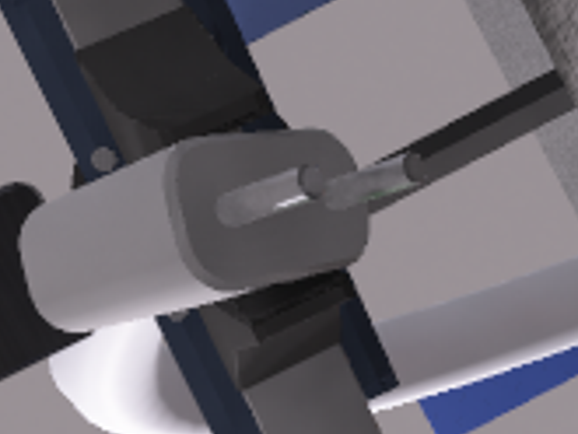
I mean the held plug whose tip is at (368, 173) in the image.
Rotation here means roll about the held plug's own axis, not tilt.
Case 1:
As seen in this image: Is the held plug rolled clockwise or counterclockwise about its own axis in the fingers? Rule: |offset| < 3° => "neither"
clockwise

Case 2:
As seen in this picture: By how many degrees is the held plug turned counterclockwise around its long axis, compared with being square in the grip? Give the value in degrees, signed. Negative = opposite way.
-15

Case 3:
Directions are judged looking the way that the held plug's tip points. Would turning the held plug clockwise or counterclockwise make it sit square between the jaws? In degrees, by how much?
clockwise, 15°

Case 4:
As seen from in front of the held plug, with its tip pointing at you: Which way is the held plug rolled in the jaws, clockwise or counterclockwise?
clockwise
